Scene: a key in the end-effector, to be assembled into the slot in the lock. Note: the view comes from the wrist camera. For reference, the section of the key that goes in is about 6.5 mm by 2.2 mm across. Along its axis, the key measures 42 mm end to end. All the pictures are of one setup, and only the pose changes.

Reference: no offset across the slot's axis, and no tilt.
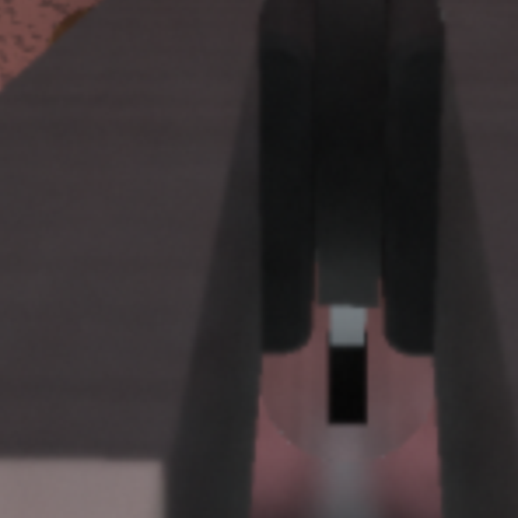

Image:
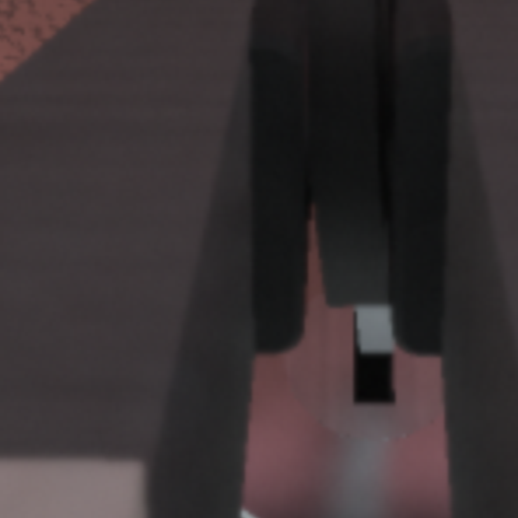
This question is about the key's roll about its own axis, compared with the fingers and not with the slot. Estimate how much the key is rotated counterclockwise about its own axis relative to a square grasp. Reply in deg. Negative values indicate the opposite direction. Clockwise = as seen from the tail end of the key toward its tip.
0
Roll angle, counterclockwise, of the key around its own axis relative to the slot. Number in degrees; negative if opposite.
0
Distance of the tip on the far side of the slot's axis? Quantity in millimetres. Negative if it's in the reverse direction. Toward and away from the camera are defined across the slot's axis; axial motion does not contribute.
-1.4
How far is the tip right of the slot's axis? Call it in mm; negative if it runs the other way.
0.2
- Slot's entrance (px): [373, 356]

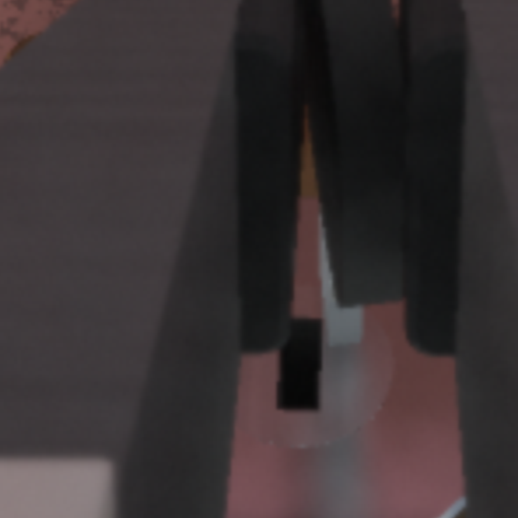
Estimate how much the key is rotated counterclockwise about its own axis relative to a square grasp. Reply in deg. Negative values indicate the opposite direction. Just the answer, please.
8
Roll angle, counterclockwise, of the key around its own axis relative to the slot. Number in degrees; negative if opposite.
8
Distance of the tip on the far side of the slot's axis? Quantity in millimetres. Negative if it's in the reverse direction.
2.3
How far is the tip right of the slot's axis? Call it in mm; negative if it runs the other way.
2.9
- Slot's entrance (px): [299, 363]

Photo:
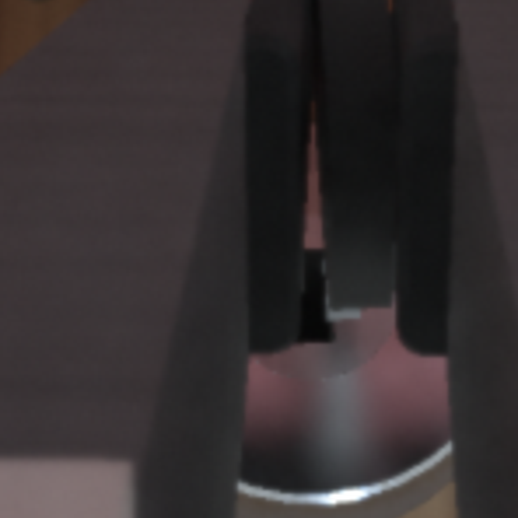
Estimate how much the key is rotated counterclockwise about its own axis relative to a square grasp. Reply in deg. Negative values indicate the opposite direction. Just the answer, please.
5
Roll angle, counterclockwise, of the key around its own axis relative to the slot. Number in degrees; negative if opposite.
0
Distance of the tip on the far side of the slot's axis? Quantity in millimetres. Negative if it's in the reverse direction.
-2.4
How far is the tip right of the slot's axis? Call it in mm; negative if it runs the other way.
2.1
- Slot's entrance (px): [312, 295]

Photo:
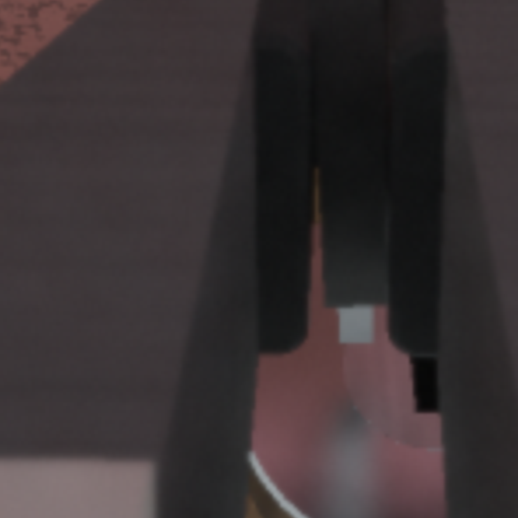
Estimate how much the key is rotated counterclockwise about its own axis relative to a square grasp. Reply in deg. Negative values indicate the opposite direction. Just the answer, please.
1
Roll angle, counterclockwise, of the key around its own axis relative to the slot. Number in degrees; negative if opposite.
-3
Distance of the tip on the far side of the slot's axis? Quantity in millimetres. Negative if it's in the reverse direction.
-1.5
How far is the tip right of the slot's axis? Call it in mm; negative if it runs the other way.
-5.3
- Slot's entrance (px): [430, 364]
